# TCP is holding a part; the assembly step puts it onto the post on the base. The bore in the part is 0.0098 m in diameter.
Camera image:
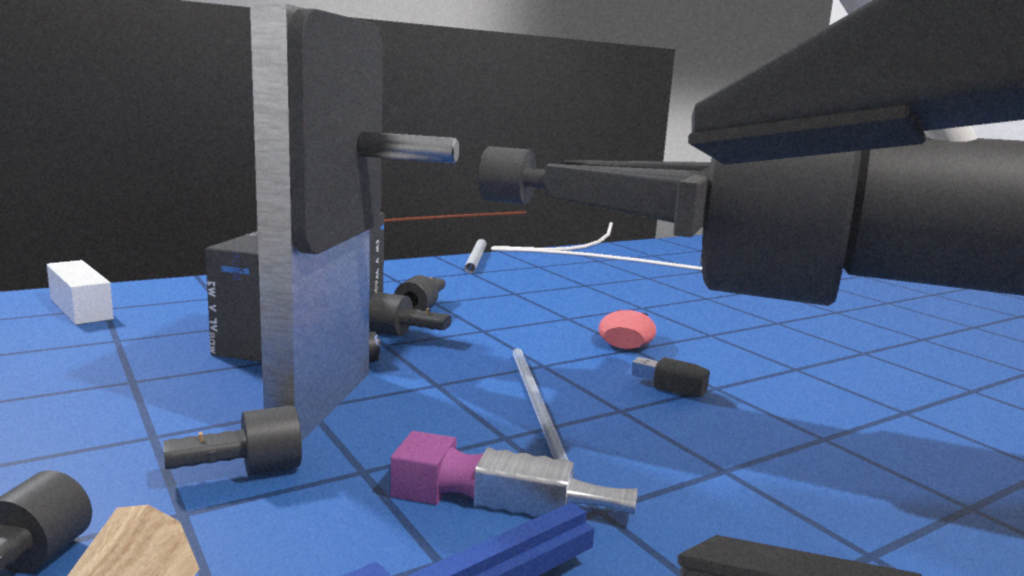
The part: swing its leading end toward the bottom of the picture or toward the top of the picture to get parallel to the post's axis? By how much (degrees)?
down, 1°
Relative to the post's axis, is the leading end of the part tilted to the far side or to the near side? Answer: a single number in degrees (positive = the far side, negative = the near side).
+8
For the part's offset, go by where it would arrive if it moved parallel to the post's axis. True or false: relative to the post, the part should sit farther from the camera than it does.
False
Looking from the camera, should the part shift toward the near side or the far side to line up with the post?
Near side
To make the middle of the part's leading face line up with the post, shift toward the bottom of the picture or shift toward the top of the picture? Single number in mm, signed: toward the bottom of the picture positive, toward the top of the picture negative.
-8
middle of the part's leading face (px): (487, 173)
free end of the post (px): (456, 150)
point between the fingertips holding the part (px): (553, 177)
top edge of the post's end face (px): (457, 140)
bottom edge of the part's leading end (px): (485, 200)
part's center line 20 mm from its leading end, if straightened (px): (537, 177)
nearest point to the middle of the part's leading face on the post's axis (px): (482, 152)
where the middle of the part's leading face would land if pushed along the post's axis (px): (462, 171)
